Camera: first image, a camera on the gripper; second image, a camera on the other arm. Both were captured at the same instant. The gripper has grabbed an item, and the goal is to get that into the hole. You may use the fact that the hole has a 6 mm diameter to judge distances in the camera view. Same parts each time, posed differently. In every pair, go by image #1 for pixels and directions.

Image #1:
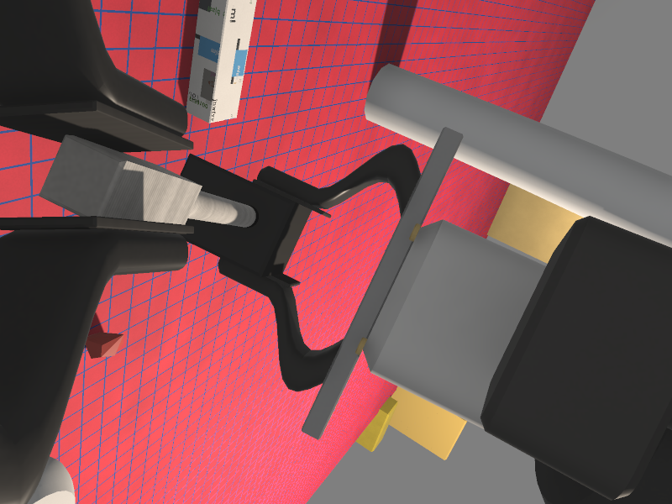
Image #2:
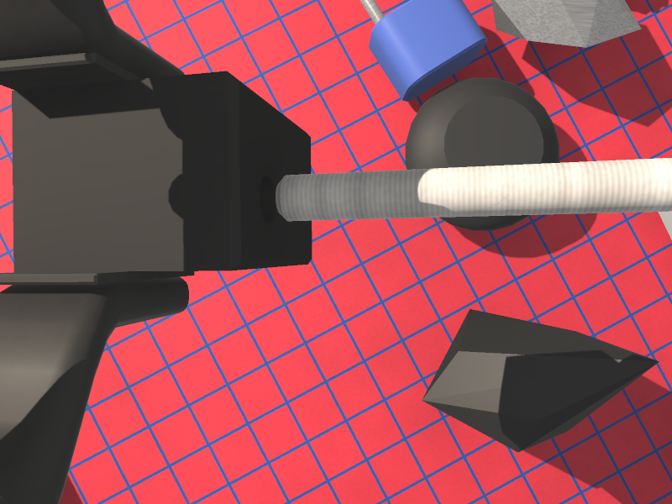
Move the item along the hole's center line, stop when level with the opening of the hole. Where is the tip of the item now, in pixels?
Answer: (247, 216)
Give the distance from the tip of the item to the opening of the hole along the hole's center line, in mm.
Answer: 1.7 mm

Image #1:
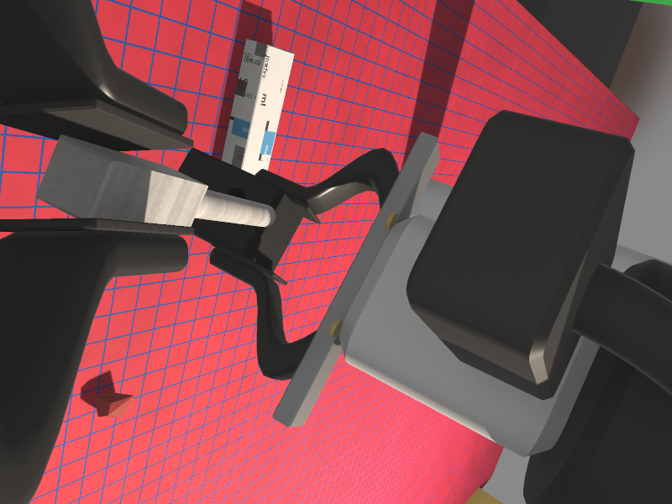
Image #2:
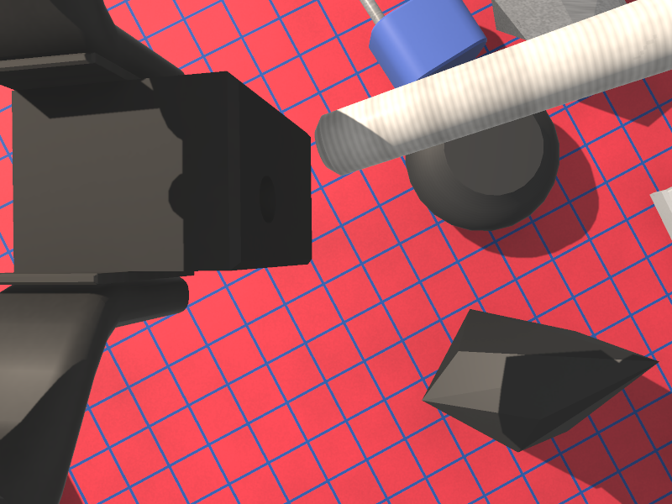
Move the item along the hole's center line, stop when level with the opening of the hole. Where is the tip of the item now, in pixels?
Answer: (278, 229)
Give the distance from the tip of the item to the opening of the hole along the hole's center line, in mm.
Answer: 11.2 mm

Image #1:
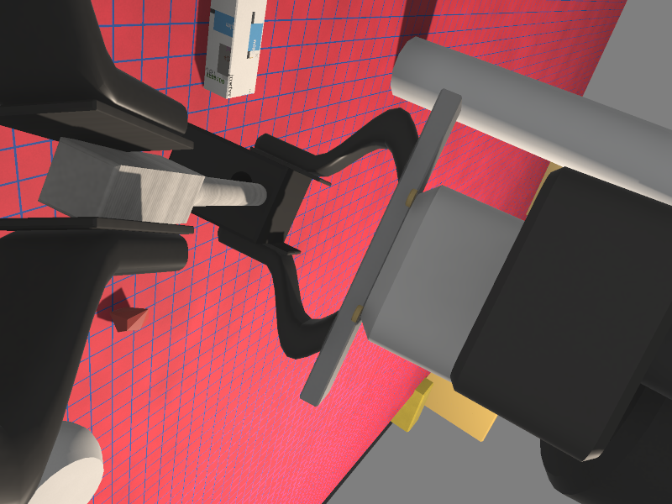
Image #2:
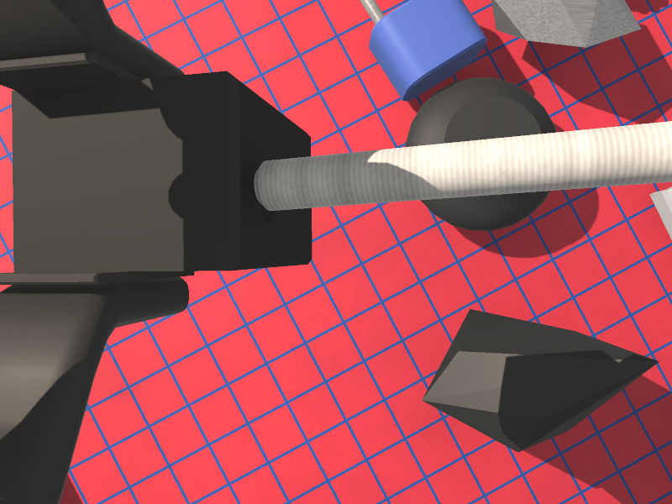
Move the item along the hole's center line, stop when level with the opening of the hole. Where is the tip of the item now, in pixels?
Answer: (258, 195)
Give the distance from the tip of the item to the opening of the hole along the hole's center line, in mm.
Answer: 1.2 mm

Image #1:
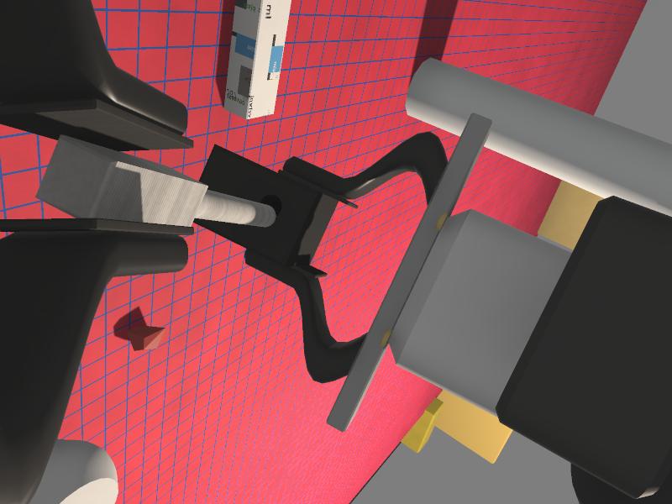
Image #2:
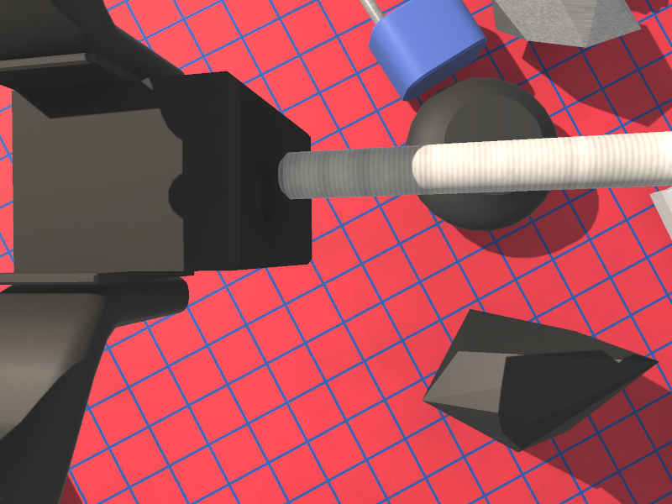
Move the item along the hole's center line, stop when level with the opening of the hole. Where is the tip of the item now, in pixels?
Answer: (269, 216)
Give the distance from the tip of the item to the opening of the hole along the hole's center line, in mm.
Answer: 2.2 mm

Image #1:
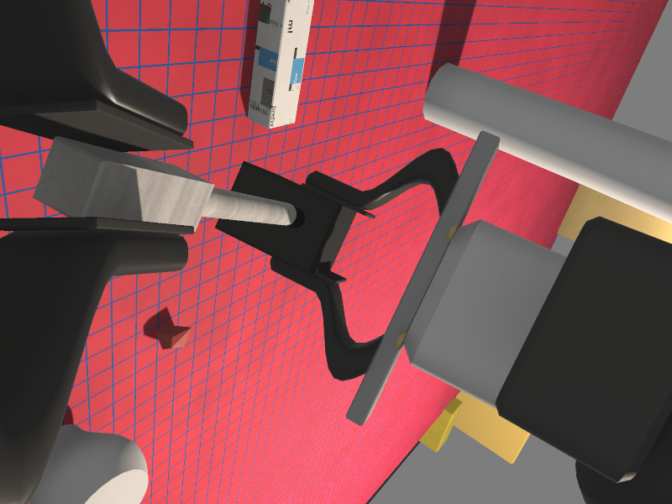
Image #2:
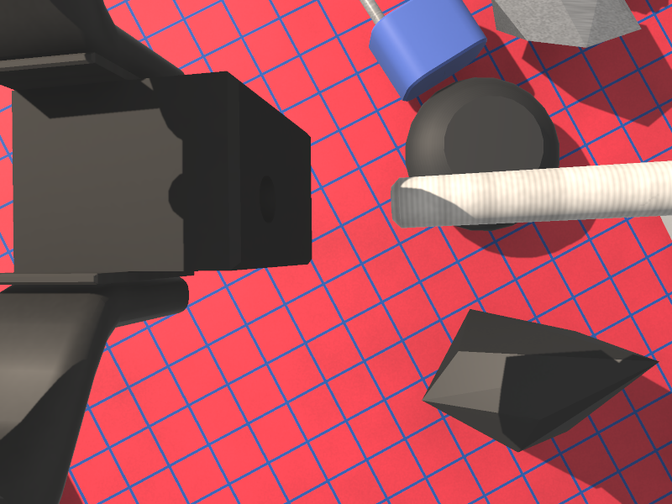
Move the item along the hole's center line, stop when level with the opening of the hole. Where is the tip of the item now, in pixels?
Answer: (305, 217)
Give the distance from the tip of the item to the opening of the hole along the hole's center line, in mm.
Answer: 15.8 mm

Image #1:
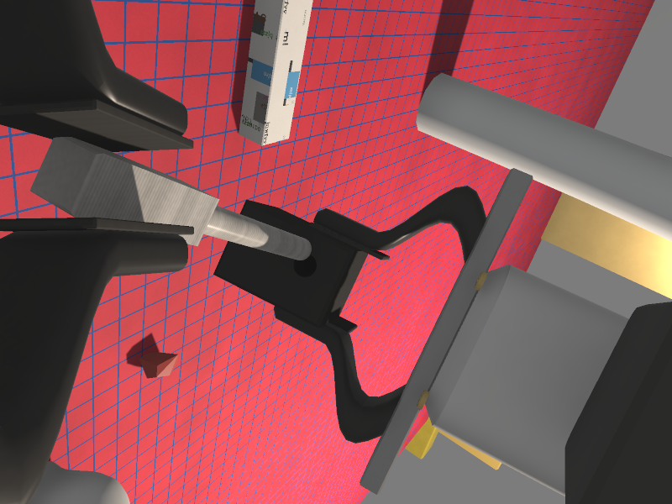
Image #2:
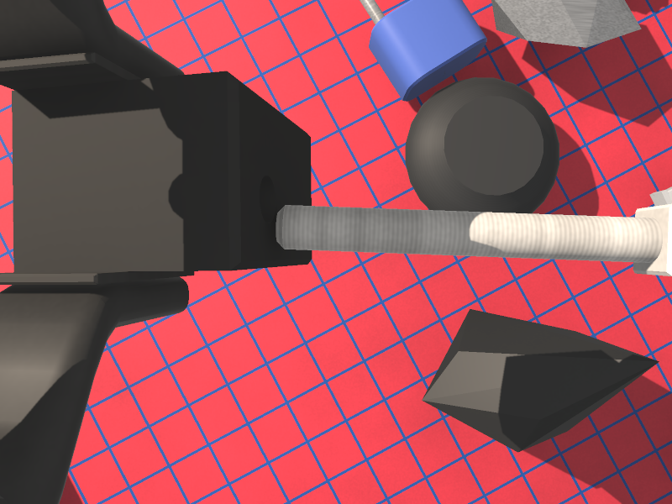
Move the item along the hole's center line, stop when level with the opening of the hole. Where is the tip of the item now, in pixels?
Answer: (303, 249)
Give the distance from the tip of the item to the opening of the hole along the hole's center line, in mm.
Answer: 0.5 mm
